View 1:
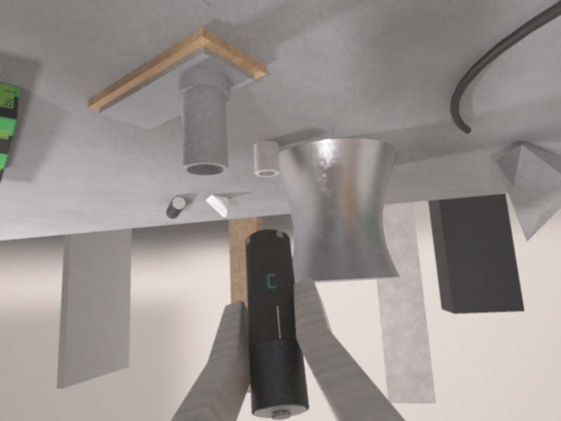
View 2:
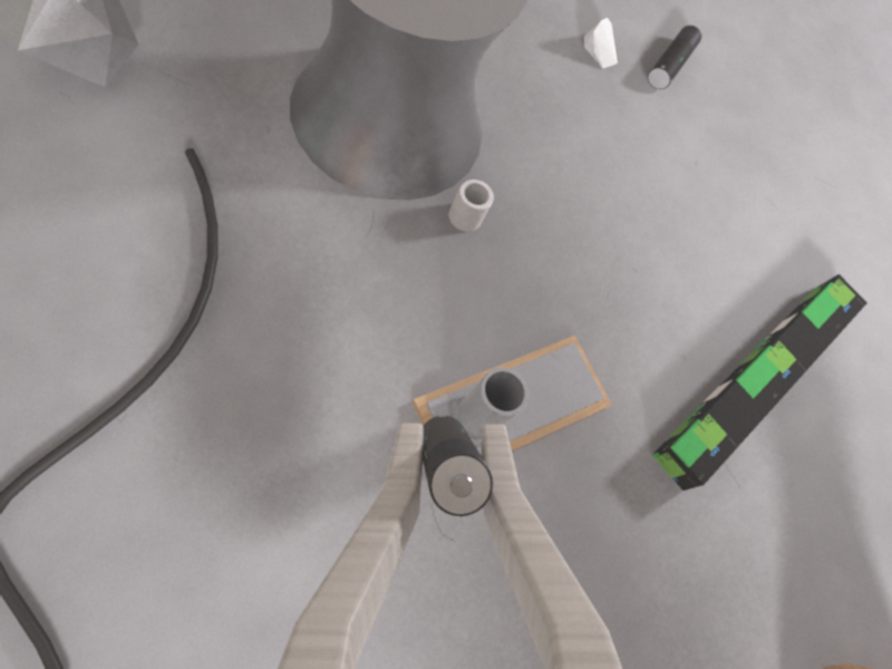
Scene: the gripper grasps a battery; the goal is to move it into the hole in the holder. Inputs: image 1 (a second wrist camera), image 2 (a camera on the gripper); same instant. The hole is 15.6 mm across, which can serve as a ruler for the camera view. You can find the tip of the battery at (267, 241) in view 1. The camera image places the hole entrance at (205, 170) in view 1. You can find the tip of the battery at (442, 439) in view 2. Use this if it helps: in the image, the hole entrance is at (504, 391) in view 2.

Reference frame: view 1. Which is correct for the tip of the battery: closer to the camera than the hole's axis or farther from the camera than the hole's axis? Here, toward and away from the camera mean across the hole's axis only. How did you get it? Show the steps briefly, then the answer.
View 1: tip at (267, 241), hole at (205, 170)
View 2: tip at (442, 439), hole at (504, 391)
Let g be the gap along the axis, d the offset away from view 1's camera, and s the offset to the right in view 1
s ≈ 21.5 mm
In view 1 it looks 22.5 mm out along the axis: 0.96 g + 0.29 d - 0.02 s = 22.5
In view 2 it looks -23.1 mm out along the axis: 0.44 g + 0.8 d - 0.41 s = -23.1
Solving: g = 35.1 mm, d = -37.2 mm
So: Closer
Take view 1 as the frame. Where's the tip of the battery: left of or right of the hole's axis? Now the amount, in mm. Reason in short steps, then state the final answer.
Tip at (267, 241), hole at (205, 170)
Gap along the axis ≈ 35.2 mm
Pushed straight in, it lands at (263, 136)
Its miss has a component of 57.6 px right
Scale that way ≈ 2.68 px/mm
Offset = 57.6 / 2.68 = 21.5 mm
So: Right, 21.5 mm
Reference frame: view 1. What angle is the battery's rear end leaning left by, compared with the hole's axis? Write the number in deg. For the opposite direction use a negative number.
1
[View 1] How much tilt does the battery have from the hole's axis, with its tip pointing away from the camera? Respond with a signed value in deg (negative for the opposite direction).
26
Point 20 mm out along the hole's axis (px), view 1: (206, 217)
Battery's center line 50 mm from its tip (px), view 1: (280, 412)
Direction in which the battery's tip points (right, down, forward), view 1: [-0.08, -0.79, 0.61]
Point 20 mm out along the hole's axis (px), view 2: (523, 374)
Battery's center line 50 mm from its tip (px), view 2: (461, 485)
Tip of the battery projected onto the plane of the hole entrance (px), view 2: (418, 462)
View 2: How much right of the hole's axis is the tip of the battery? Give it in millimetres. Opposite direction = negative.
-32.2
